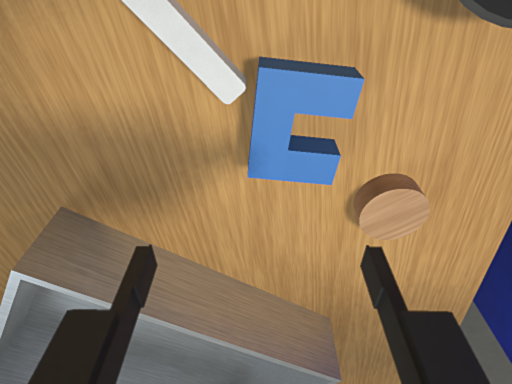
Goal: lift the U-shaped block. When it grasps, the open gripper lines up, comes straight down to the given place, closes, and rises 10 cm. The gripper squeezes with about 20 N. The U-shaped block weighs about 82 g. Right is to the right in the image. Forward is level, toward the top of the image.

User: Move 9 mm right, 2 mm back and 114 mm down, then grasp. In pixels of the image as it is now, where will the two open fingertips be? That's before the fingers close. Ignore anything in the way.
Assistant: (213, 126) and (330, 126)

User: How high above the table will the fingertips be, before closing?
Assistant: 17 mm

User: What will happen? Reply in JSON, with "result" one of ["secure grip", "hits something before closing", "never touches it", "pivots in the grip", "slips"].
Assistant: {"result": "secure grip"}

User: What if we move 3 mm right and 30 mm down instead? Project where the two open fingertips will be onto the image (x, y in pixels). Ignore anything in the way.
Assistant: (178, 204) and (351, 204)

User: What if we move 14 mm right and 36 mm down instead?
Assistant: (205, 195) and (373, 195)

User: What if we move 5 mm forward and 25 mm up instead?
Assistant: (130, 304) and (387, 305)

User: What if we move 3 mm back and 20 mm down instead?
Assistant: (168, 223) and (349, 223)

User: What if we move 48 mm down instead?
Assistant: (180, 181) and (337, 181)

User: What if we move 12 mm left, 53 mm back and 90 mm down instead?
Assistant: (186, 207) and (296, 208)

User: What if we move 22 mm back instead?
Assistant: (165, 290) and (351, 290)

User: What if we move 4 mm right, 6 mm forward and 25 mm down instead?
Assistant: (175, 201) and (358, 201)
